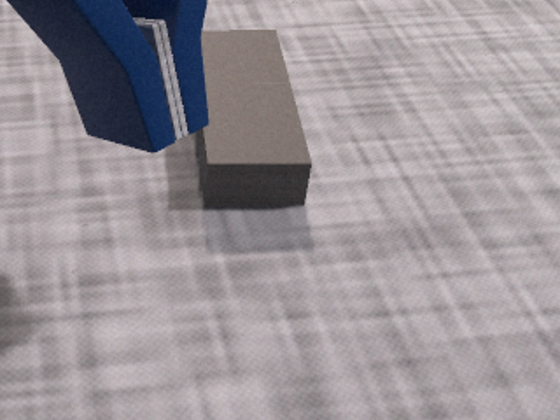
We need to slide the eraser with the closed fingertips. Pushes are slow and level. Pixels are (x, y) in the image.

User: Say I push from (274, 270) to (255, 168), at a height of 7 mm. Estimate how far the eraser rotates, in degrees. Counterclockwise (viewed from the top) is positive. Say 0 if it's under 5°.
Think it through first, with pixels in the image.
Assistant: In the image, it goes mostly up.
The center of mass is at (243, 111).
The push's line passes through the center of mass.
Pushing up, through the center of mass, slides it with almost no turn.
Answer: 0
